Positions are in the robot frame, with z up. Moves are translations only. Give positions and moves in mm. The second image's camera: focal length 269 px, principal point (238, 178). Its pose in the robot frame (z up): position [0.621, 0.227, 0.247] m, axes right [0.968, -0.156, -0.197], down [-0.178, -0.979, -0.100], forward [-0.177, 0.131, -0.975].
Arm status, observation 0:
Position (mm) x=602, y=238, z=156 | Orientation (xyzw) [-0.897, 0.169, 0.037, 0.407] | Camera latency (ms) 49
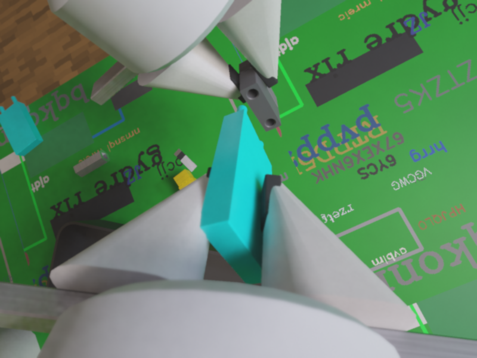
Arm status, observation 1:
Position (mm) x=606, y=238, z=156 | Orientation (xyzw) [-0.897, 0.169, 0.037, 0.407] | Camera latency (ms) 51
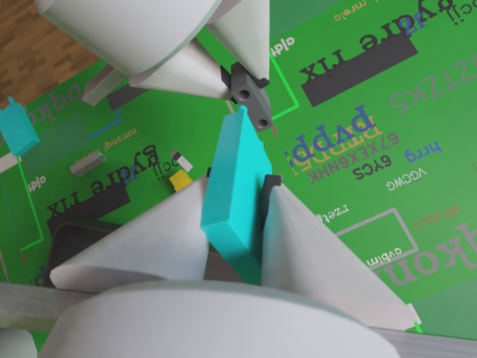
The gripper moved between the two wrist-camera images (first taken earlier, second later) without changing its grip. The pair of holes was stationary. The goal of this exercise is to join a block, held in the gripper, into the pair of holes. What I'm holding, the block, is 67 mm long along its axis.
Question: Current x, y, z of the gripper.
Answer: x=606, y=238, z=156
